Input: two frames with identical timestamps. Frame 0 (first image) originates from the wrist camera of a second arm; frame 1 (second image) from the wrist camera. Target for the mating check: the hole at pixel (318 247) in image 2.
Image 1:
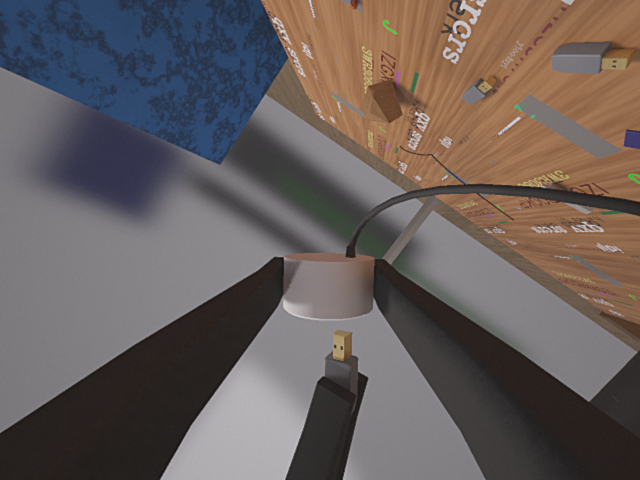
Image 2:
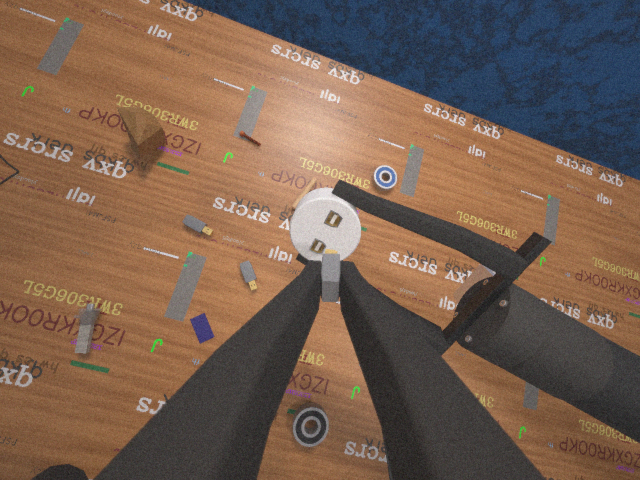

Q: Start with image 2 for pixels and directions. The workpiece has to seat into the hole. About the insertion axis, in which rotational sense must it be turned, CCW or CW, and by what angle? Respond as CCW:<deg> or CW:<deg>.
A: CW:27
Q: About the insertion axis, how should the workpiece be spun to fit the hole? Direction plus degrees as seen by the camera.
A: CW 27°
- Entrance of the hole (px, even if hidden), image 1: [349, 307]
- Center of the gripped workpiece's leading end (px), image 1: [341, 333]
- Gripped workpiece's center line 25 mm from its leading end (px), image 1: [340, 382]
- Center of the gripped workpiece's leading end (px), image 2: [331, 254]
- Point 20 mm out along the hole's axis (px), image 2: [316, 261]
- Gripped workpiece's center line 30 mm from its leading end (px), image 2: [330, 281]
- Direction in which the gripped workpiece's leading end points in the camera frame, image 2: [0.02, -0.42, 0.91]
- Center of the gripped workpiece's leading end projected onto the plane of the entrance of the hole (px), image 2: [331, 247]
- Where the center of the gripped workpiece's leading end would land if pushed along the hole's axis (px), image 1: [342, 311]
